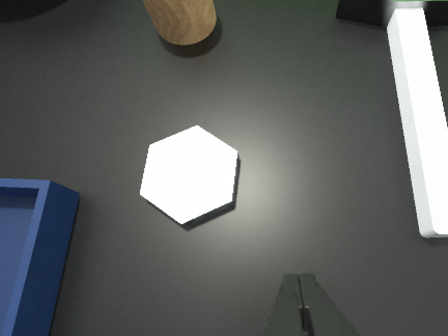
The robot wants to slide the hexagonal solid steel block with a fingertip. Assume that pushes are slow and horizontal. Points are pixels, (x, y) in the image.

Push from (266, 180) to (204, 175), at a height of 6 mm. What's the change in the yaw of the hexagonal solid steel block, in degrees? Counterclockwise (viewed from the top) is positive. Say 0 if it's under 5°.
0
